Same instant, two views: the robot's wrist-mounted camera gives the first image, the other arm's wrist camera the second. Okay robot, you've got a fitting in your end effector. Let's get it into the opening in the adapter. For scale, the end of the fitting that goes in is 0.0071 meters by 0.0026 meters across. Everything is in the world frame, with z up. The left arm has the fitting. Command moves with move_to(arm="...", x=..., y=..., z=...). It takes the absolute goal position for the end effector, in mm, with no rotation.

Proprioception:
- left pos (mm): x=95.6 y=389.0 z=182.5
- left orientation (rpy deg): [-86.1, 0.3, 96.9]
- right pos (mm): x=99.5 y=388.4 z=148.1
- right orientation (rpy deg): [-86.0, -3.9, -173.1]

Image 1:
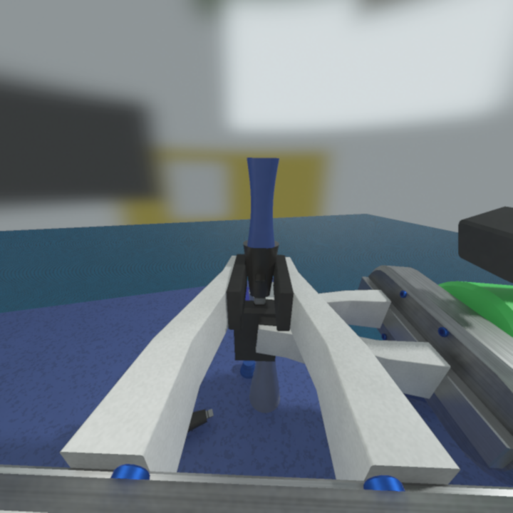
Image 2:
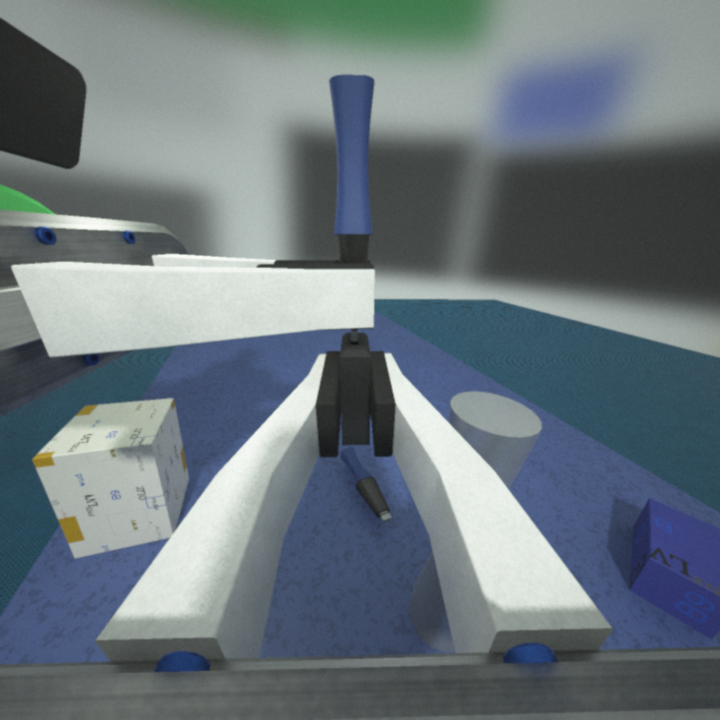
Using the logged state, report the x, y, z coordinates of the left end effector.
x=95.6 y=389.0 z=182.5

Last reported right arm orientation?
[-86.0, -3.9, -173.1]
